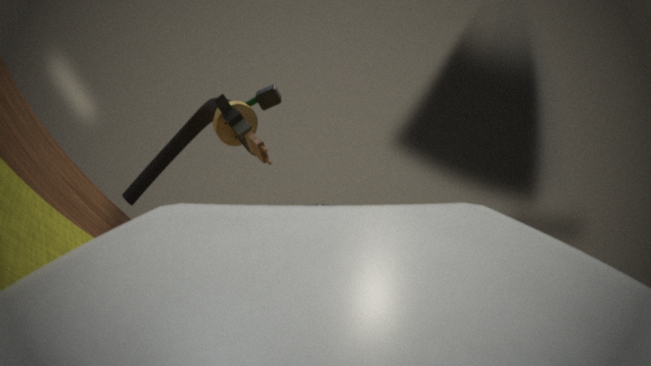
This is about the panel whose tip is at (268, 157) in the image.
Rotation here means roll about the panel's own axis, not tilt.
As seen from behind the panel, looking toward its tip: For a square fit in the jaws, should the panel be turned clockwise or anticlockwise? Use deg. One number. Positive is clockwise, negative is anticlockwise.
14
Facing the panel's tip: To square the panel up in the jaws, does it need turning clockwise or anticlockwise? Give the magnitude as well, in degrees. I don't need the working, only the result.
anticlockwise, 14 degrees
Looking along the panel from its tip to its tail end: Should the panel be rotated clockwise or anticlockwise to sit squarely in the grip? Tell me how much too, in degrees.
anticlockwise, 14 degrees
